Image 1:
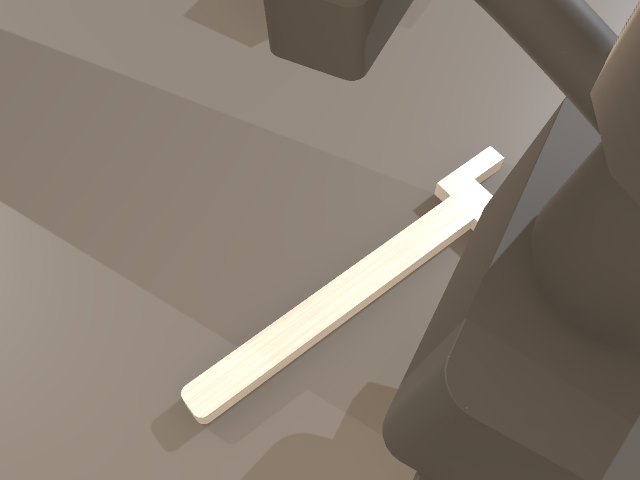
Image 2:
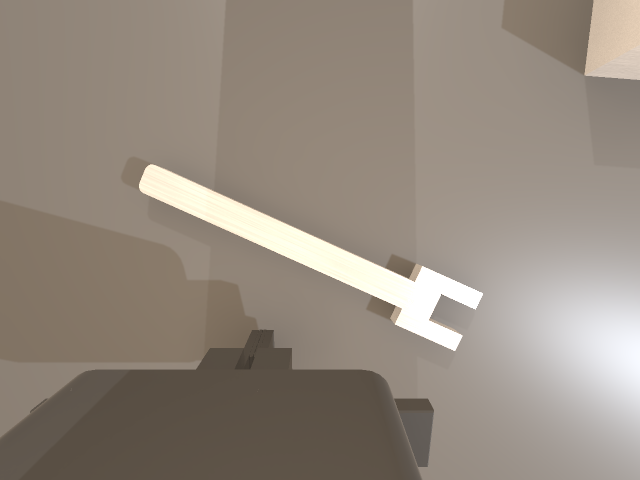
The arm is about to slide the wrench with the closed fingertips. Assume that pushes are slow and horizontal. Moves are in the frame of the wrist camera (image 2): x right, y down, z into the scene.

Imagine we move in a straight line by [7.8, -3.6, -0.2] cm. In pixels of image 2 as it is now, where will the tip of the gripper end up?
[421, 277]

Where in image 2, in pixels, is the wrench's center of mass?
[324, 256]

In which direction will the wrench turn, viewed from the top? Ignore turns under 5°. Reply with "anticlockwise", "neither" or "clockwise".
anticlockwise

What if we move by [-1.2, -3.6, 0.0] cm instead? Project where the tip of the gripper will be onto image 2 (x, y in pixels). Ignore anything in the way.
[240, 277]
